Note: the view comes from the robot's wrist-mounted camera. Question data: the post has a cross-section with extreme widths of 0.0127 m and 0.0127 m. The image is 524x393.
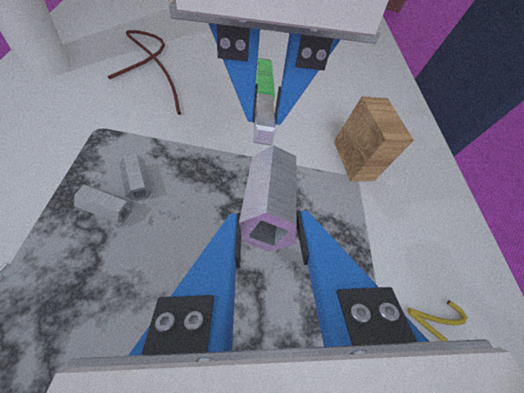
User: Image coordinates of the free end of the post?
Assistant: [264, 137]
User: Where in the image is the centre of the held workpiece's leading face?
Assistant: [274, 165]
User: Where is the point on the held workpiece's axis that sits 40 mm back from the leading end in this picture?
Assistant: [269, 222]
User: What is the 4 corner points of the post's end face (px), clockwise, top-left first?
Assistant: [257, 128], [273, 130], [270, 145], [254, 143]
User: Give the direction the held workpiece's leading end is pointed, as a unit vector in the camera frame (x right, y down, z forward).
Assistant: [0.09, -0.70, 0.71]
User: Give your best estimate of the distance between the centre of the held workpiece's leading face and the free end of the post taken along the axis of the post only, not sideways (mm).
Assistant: 28.2 mm
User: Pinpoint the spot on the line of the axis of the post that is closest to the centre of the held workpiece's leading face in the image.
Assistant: [264, 162]
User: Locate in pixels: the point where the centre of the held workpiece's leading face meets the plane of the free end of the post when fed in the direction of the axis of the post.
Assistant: [273, 140]
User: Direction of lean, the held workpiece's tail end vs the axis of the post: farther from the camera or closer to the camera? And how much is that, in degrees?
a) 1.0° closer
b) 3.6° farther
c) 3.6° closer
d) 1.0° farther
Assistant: b
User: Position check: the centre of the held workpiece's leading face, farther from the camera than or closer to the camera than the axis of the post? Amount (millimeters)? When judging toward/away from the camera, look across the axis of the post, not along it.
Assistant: Farther, 2.5 mm
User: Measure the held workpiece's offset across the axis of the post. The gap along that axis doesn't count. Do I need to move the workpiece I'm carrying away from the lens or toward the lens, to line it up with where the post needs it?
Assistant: I need to move it toward the lens.
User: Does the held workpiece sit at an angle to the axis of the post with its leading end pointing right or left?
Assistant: Right
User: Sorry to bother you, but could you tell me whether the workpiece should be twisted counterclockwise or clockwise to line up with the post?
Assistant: Counterclockwise
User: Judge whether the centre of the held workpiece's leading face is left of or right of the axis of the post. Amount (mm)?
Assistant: Right, 5.6 mm
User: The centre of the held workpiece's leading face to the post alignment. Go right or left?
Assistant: Left
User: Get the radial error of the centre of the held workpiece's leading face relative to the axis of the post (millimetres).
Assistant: 6.2 mm
